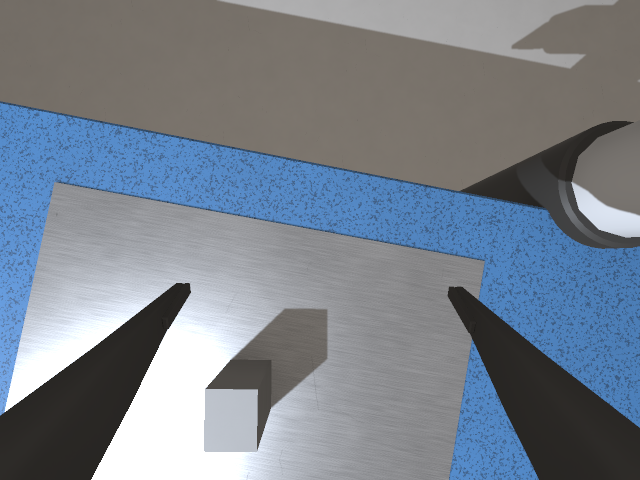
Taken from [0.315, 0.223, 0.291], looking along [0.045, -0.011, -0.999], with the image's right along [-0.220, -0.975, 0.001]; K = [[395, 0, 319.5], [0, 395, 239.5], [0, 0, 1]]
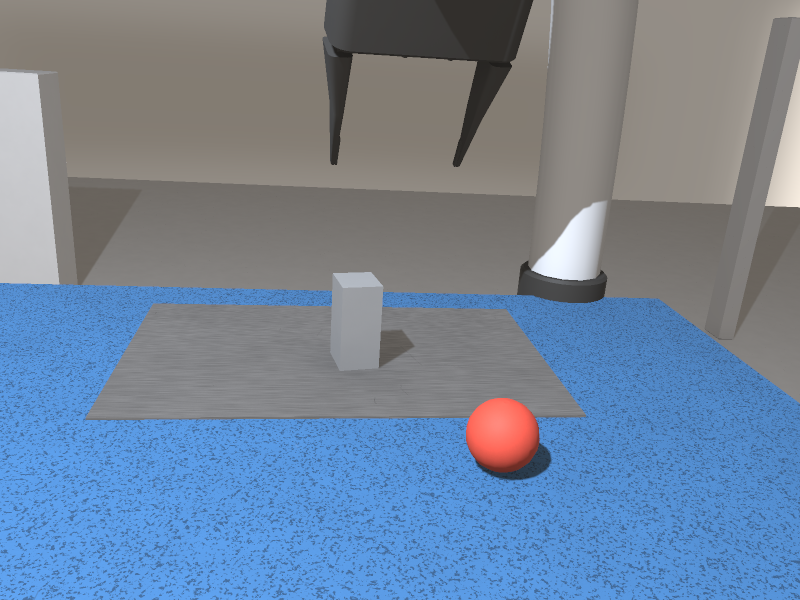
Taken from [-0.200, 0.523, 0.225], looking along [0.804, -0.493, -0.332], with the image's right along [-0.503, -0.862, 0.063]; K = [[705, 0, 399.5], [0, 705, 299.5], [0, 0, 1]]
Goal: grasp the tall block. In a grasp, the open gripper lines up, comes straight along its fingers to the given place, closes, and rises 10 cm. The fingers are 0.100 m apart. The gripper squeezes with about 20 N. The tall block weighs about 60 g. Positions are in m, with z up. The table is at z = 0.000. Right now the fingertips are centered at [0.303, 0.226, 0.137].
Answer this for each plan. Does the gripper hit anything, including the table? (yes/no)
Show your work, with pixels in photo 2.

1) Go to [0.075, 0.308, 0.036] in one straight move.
Path of the gripper's tip: [396, 164] to [462, 417]
Height above the table: 0.137 m to 0.036 m
Nothing is in the way.
Answer: no
